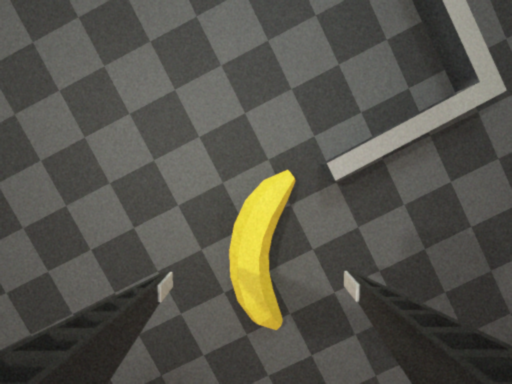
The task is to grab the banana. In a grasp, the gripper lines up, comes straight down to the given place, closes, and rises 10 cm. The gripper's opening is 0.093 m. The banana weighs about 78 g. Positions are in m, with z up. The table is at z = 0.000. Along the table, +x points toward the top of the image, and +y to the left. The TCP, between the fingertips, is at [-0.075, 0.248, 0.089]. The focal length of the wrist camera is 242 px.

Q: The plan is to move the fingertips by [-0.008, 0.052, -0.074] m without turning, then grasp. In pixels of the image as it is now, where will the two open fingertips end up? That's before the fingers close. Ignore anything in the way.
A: [142, 251] and [250, 250]

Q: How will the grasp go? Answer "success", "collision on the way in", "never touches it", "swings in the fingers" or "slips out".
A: collision on the way in

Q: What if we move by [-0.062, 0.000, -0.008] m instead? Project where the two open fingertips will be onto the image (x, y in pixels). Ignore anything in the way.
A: [180, 375] and [336, 374]

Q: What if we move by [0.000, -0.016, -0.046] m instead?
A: [216, 252] and [343, 251]

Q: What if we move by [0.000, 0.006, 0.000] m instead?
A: [162, 279] and [333, 278]

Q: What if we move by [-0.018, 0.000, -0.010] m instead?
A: [179, 301] and [337, 300]

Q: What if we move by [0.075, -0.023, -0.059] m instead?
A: [226, 150] and [348, 149]

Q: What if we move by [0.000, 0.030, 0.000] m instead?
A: [117, 279] and [288, 278]

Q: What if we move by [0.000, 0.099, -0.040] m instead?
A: [53, 254] and [184, 254]
